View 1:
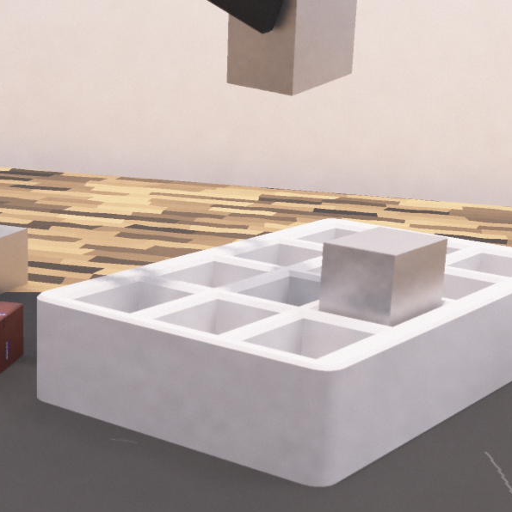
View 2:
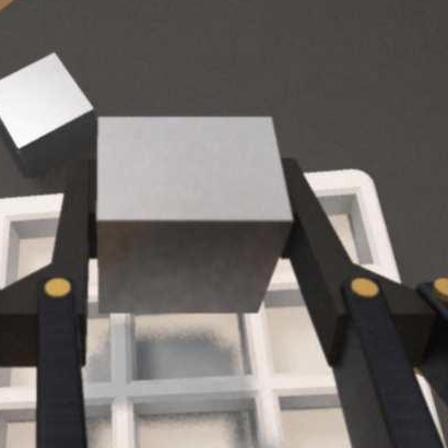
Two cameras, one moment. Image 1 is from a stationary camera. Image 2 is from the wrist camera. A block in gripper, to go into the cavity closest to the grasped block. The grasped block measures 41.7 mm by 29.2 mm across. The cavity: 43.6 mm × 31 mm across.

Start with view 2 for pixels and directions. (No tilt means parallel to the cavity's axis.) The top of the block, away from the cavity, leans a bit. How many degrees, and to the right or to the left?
9.0° to the right
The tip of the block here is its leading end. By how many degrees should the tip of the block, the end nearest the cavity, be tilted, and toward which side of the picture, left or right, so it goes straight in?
9.0° to the right
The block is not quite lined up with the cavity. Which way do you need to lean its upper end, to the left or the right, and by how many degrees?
To the left, 9.0°
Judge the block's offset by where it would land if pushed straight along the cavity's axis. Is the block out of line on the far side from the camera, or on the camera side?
On the camera side, 7.2 mm.
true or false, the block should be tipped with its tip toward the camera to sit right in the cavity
false
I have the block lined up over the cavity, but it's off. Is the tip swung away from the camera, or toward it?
Toward the camera.
